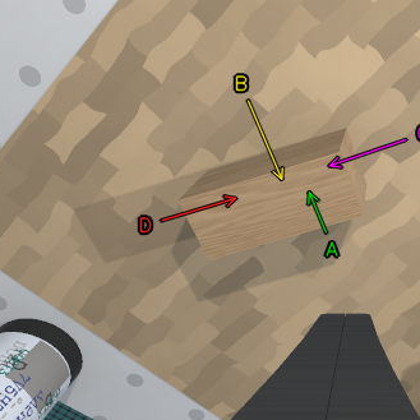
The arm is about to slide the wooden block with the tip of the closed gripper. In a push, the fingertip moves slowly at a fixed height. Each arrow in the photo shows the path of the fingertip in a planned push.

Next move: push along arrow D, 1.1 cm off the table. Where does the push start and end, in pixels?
From [161, 220] to [235, 198]

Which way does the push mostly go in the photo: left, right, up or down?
right

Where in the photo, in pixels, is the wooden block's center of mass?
[280, 191]

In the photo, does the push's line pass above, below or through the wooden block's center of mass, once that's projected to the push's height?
Through it

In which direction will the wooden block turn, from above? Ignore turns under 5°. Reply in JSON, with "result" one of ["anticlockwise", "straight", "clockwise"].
{"result": "straight"}
